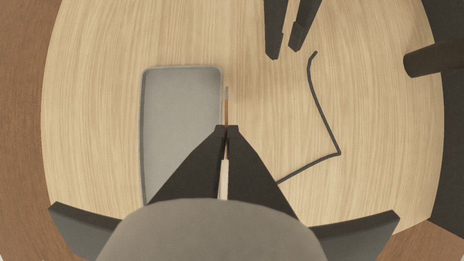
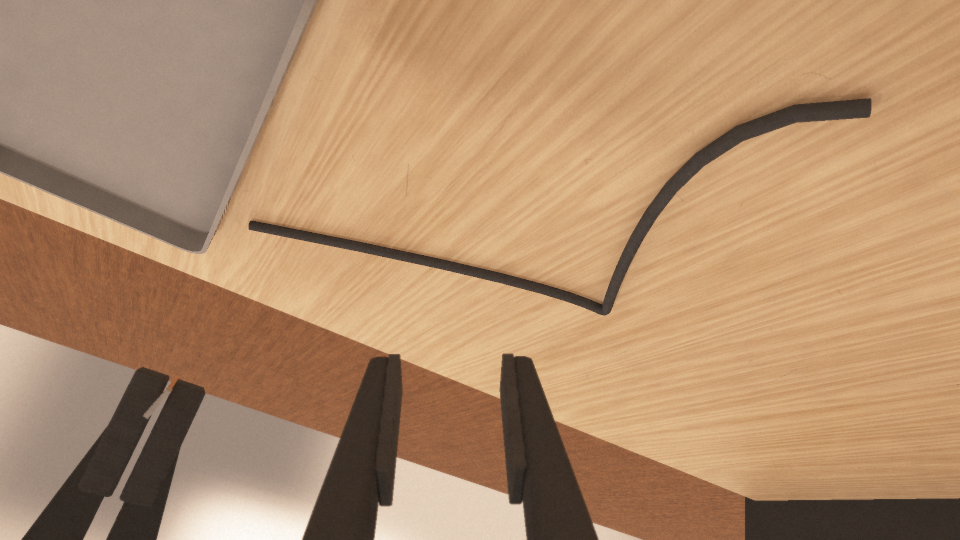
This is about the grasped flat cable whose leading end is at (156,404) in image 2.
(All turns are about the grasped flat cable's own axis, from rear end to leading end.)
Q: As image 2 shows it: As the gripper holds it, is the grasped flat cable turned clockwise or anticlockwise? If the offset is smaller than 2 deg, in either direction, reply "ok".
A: Clockwise
